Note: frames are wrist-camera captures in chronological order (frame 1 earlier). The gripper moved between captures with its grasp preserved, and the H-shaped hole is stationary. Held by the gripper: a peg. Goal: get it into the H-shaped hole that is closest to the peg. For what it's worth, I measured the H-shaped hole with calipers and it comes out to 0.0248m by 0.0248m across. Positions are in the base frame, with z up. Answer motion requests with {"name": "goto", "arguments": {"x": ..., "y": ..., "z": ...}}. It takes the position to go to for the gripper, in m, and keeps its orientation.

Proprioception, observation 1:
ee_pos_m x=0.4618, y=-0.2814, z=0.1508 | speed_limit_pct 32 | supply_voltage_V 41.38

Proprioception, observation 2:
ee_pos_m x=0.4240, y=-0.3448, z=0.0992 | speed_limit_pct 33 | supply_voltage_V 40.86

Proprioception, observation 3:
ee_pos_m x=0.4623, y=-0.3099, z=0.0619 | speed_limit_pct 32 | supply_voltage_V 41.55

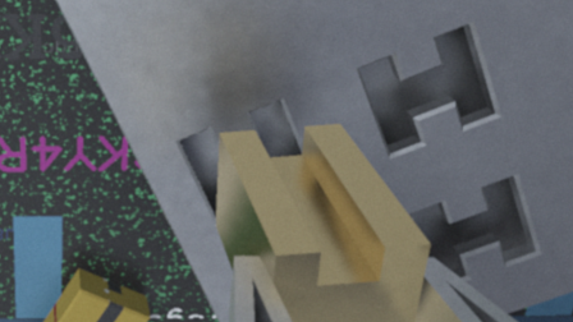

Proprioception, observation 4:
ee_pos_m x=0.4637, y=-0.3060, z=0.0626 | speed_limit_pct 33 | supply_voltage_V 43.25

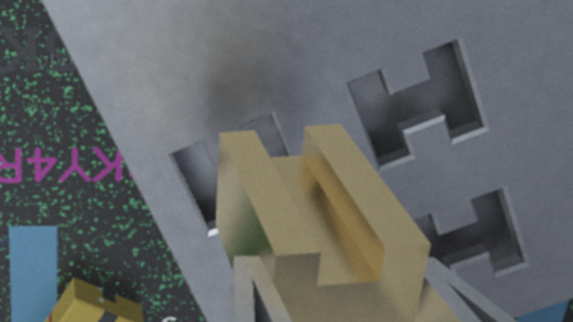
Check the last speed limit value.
33%
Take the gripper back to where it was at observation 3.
{"name": "goto", "arguments": {"x": 0.4623, "y": -0.3099, "z": 0.0619}}
